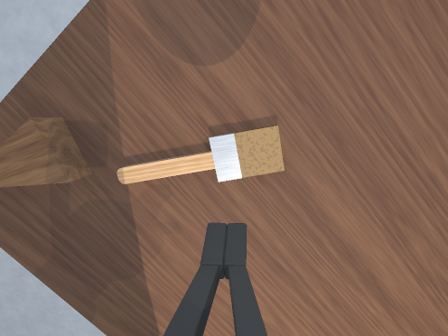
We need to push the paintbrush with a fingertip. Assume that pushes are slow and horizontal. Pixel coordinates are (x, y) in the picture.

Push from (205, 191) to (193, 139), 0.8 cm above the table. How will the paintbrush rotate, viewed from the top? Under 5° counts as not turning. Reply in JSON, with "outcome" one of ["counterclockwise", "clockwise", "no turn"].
{"outcome": "clockwise"}
